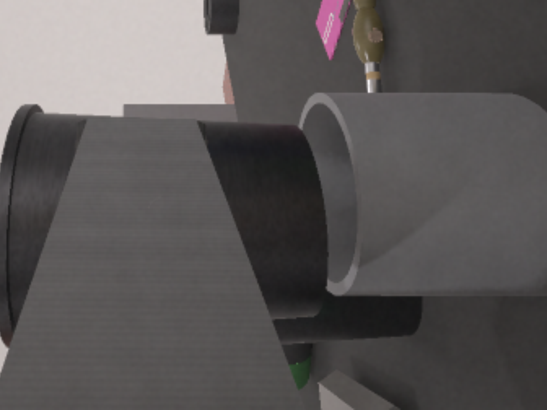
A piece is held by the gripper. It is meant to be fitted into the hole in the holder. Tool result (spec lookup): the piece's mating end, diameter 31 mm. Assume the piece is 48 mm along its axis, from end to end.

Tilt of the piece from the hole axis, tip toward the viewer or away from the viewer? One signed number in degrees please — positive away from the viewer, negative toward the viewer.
-1
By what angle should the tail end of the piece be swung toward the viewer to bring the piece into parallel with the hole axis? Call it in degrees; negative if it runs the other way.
1
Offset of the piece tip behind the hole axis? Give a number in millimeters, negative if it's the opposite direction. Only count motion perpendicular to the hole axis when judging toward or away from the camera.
-18.9
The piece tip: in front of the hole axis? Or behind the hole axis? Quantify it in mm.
in front, 18.9 mm
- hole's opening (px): (323, 188)
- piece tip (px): (298, 215)
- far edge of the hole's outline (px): (299, 190)
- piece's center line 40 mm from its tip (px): (69, 217)
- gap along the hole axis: 10.9 mm
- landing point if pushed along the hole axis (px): (361, 215)
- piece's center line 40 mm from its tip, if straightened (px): (68, 214)
